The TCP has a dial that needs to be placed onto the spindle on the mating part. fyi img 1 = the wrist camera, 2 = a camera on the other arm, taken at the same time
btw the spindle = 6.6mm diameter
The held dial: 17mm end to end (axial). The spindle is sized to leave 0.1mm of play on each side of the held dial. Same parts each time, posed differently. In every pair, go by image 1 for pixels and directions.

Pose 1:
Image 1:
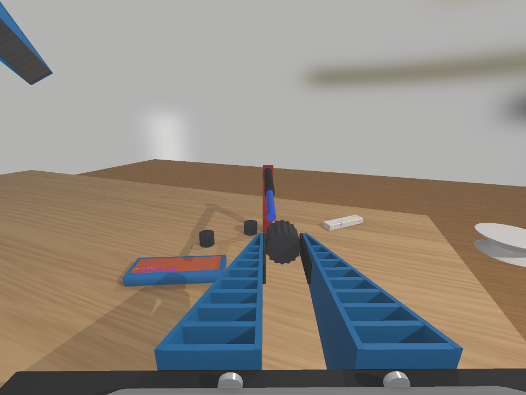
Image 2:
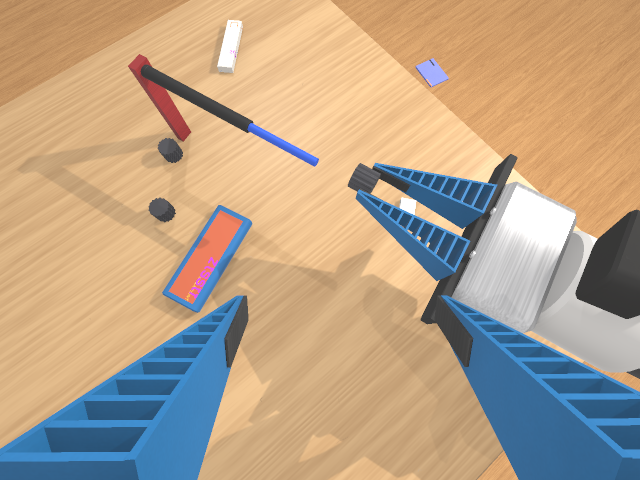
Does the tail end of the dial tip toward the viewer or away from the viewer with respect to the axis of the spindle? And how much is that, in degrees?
0.0 degrees

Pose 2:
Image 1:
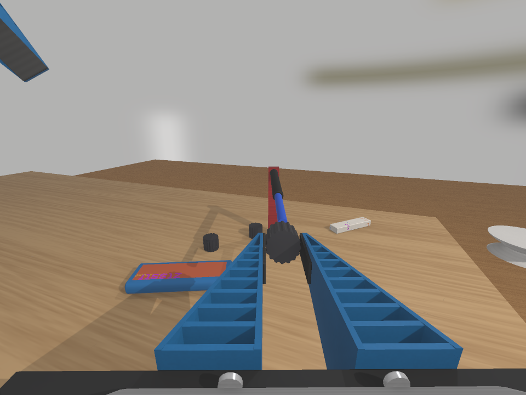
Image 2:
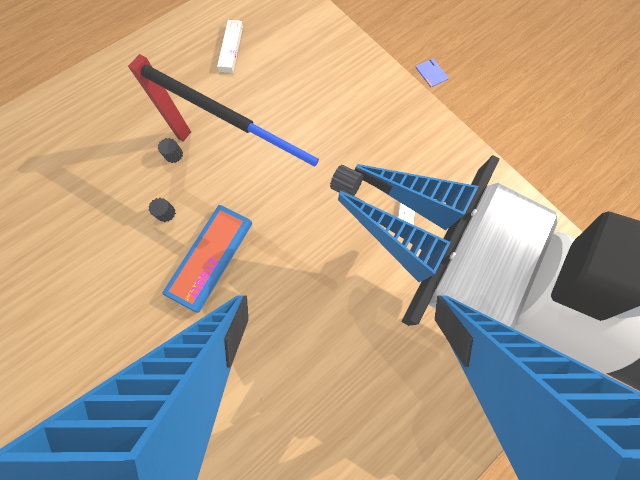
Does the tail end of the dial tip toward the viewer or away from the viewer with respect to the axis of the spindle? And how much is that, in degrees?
7.1 degrees toward

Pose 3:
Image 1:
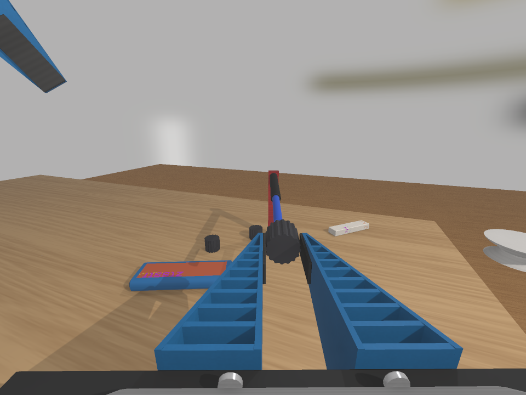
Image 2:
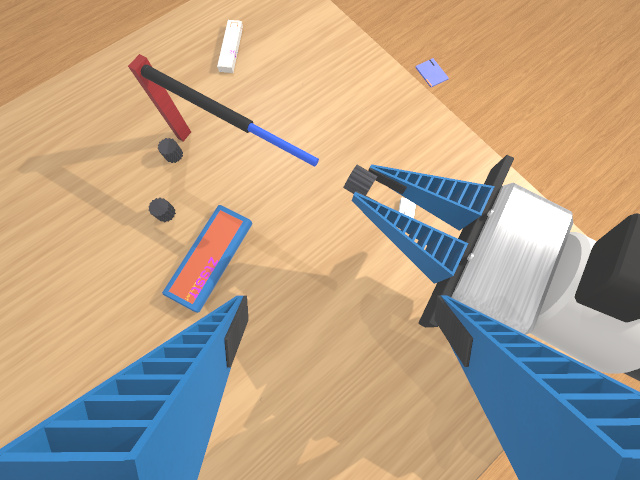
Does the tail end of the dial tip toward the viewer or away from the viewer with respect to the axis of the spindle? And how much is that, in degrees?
5.1 degrees away

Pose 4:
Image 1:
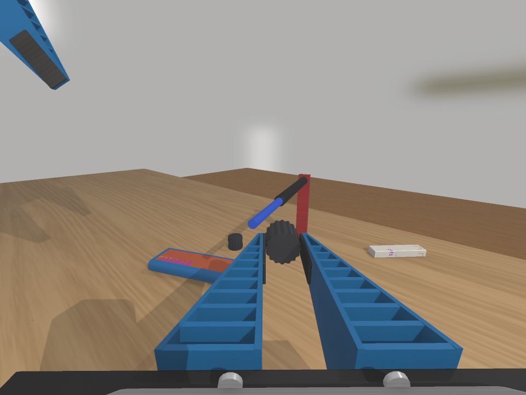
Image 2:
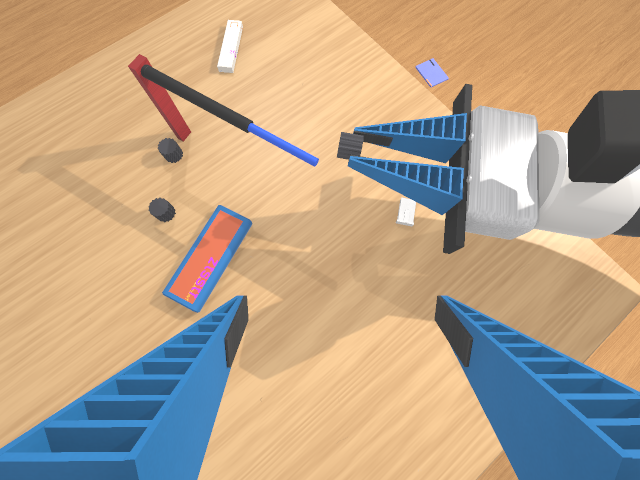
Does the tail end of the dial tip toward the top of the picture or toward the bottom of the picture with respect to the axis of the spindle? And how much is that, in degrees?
3.1 degrees down

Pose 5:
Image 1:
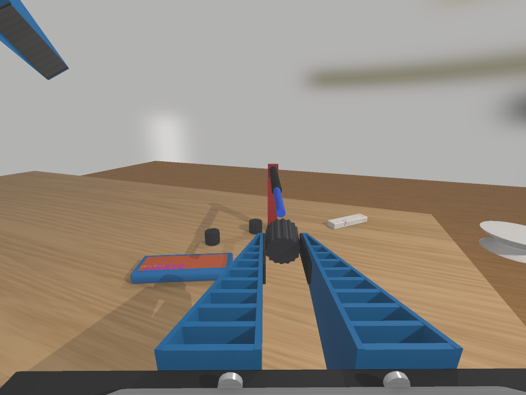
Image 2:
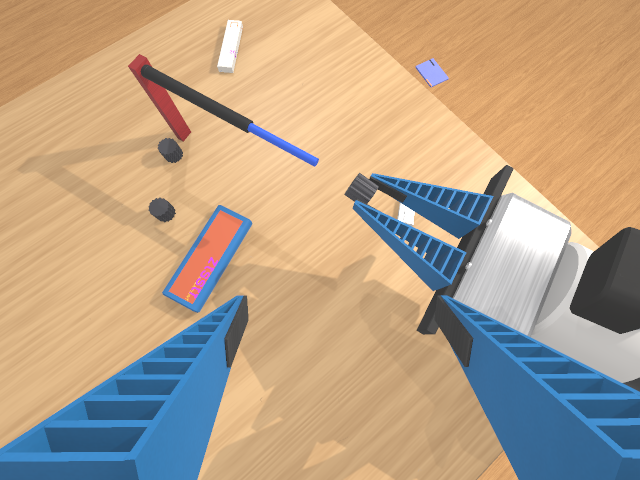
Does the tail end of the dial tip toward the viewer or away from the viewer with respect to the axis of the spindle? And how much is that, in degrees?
12.2 degrees away
